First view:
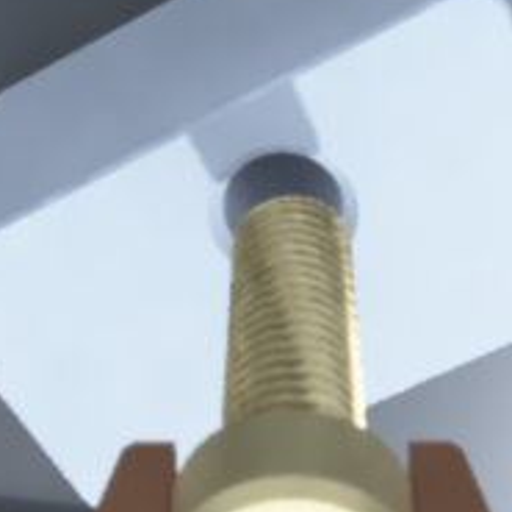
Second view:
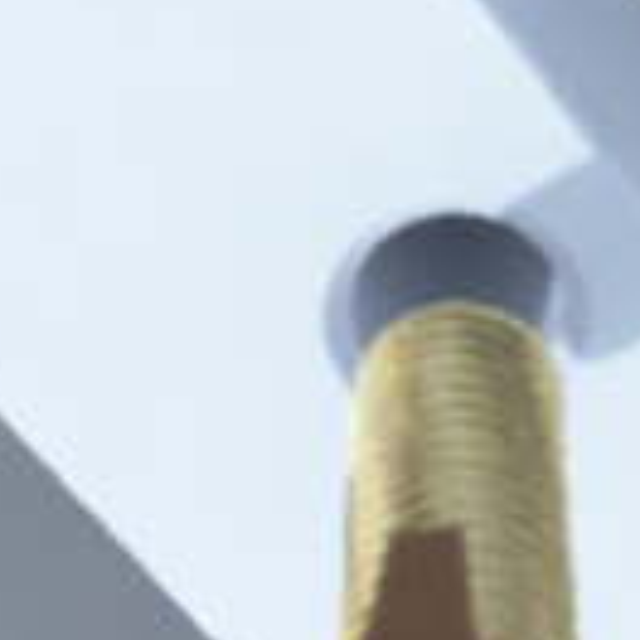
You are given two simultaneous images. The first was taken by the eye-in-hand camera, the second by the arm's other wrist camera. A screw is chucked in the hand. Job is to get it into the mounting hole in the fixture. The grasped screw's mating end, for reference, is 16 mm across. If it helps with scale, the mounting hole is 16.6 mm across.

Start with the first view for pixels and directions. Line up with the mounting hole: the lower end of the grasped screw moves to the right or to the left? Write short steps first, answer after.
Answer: Tip at [292, 247], mounting hole at [283, 214]
Gap along the axis ≈ 8.8 mm
Pushed straight in, it lands at [292, 214]
Its miss has a component of 9.3 px to the right
Scale that way ≈ 7.41 px/mm
Offset = 9.3 / 7.41 = 1.3 mm
So: Left

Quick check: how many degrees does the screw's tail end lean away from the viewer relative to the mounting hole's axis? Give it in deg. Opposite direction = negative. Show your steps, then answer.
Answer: If it were straight, the screw would be seen about 30° from end-on
It's seen about 30° from end-on
Its tail end leans 30 - 30 = 0°
So: 0
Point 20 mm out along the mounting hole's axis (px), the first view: [282, 292]
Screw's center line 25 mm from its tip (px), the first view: [292, 354]
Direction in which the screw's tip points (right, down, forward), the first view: [0.00, -0.55, 0.83]
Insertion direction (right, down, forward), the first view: [0.00, -0.55, 0.83]
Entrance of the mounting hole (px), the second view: [456, 320]
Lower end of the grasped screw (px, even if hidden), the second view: [458, 392]
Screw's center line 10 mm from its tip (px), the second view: [458, 462]
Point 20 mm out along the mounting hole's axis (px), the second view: [455, 456]
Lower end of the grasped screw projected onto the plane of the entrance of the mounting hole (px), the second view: [458, 335]
